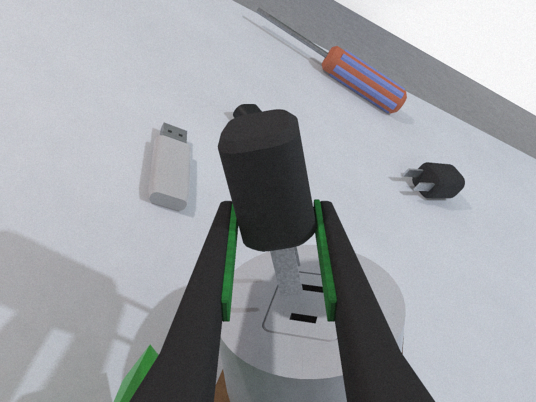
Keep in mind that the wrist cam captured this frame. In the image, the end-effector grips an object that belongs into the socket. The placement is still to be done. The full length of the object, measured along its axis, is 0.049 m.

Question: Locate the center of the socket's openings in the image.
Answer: [308, 302]
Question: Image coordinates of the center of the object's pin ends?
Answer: [291, 280]
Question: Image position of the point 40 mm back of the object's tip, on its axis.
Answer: [264, 157]
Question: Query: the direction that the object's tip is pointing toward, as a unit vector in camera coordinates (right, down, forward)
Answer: [0.19, 0.86, 0.47]
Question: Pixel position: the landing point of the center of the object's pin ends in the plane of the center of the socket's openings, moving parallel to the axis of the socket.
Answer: [292, 294]
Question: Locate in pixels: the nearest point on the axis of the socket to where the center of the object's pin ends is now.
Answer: [307, 288]
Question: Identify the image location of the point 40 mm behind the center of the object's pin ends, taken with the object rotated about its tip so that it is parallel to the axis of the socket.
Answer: [283, 156]
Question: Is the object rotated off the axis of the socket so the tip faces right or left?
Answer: Right
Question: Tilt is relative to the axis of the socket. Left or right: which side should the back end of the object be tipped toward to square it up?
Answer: Right
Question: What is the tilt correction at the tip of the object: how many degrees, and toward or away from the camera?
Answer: 2° away from the camera
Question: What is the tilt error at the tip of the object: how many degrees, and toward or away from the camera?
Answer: 2° toward the camera
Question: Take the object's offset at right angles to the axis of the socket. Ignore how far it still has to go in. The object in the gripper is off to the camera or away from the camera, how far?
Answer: Away from the camera, 3.7 mm.
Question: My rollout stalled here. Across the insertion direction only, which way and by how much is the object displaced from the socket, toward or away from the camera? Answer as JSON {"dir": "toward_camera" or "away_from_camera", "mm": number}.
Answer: {"dir": "away_from_camera", "mm": 3.7}
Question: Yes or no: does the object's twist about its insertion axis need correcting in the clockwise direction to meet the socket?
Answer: Yes
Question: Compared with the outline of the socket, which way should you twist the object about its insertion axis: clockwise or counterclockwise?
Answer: Twist it clockwise.
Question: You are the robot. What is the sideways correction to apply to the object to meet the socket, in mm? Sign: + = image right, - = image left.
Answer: +4.6 mm
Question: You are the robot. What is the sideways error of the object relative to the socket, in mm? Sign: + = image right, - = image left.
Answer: -4.6 mm
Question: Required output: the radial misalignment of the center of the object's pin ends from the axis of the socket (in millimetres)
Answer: 5.9 mm
